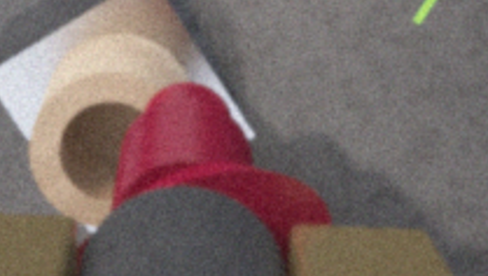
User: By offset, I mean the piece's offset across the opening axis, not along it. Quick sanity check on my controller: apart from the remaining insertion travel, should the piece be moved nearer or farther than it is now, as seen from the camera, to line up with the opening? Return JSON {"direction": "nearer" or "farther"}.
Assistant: {"direction": "farther"}
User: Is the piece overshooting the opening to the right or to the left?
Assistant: right
